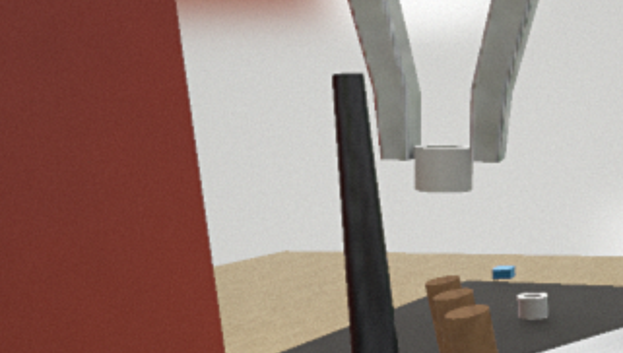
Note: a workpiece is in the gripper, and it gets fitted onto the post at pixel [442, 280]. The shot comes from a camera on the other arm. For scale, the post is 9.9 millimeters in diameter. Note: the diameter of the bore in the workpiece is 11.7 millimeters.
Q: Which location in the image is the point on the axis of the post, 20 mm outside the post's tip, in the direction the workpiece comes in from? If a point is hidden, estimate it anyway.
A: [427, 209]
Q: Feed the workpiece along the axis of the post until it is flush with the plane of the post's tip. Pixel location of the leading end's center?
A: [457, 257]
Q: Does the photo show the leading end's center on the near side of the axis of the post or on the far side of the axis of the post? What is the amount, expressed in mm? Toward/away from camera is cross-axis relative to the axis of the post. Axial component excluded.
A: Unclear from this view: probably between 27 mm to the far side and 40 mm to the far side. I'd look again from closer, or from another side.
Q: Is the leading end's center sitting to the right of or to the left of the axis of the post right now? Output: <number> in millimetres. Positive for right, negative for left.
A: 6
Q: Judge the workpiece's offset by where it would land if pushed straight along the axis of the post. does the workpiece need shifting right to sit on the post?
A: no
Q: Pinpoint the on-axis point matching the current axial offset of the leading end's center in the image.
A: [425, 201]
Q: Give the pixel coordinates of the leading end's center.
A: [443, 189]
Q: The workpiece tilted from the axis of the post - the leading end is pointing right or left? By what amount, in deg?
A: 11.4° left
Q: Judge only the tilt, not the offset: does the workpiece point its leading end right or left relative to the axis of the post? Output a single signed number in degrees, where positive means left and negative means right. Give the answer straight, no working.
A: 11.4
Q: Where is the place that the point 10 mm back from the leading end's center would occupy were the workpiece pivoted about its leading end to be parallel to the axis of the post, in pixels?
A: [437, 157]
